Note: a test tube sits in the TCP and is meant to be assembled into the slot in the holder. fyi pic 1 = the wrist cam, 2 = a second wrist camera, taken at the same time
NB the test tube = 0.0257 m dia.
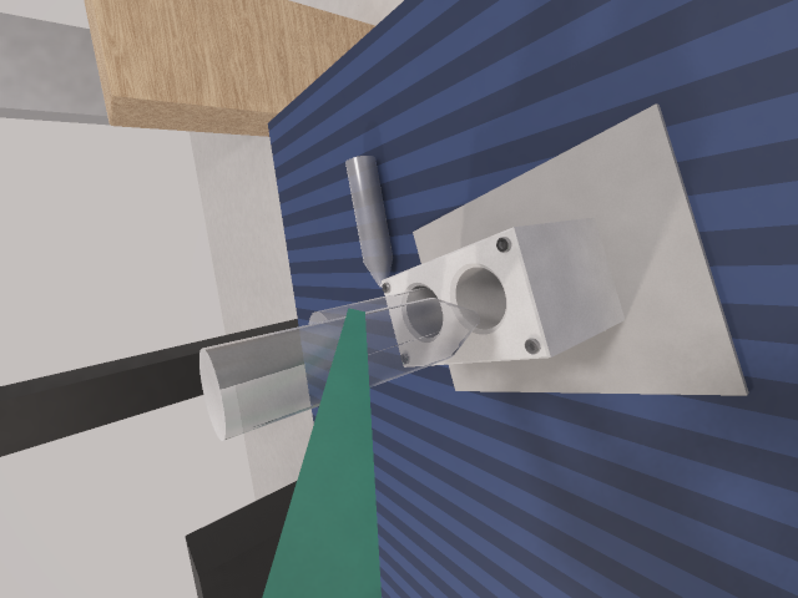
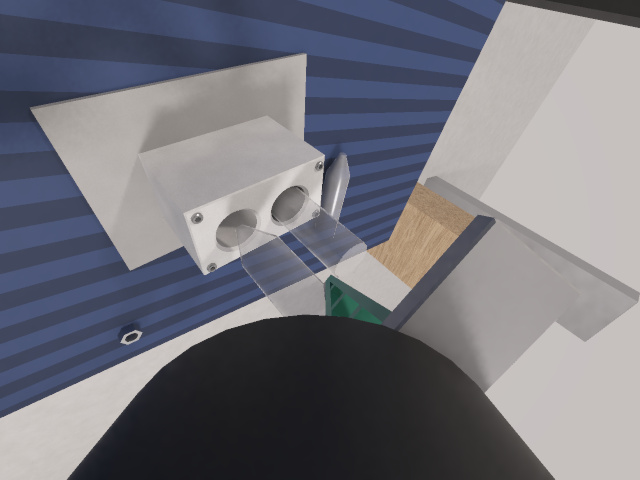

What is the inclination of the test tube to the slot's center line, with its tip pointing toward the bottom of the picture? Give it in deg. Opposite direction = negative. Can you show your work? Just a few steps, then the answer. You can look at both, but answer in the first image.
Tip at (474, 317)
50 mm back along its center line: (382, 344)
If it were straight, that would be at (383, 347)
The difference has a component of 2.7 px toward the top of the picture
At about 2.78 px/mm, that's 2.7 / 2.78 = 1.0 mm
Its rear end leans asin(1.0 / 50) = 1° that way, so its tip points toward the bottom of the picture
=> 1
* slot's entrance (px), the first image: (476, 299)
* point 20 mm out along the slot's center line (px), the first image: (445, 307)
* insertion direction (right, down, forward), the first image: [0.79, -0.17, 0.59]
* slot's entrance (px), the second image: (238, 230)
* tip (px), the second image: (240, 228)
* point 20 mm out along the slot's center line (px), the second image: (256, 250)
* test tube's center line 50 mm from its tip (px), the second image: (291, 285)
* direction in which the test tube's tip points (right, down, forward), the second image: [-0.63, -0.59, 0.50]
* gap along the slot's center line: 6.2 mm
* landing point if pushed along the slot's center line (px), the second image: (235, 223)
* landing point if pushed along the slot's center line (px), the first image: (483, 315)
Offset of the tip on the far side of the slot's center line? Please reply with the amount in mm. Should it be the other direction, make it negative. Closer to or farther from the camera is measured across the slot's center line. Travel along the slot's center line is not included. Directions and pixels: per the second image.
-7.6
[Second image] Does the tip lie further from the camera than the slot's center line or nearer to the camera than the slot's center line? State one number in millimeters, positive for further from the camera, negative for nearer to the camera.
-7.6
